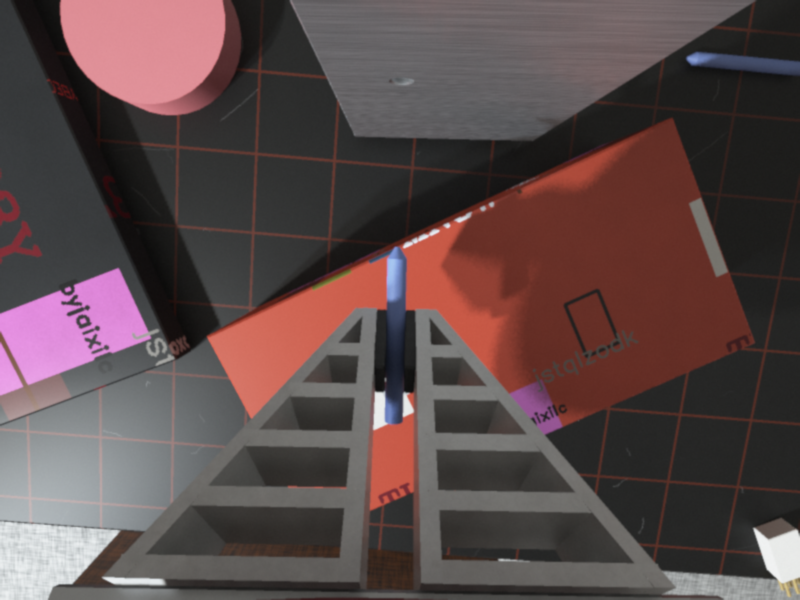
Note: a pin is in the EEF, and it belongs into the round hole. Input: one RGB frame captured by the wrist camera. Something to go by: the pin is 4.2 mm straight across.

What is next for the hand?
It's lined up and straight, so slide it straight in.
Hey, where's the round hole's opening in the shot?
(401, 81)
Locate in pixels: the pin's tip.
(397, 246)
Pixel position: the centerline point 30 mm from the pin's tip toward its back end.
(394, 381)
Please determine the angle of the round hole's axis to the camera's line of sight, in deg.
74.6°
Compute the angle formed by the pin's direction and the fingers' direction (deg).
48.8°
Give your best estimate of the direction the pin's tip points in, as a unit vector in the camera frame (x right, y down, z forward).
[0.02, -0.99, -0.15]
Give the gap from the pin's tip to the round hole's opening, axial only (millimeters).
33.8 mm
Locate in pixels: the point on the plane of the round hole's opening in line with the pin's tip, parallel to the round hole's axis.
(401, 81)
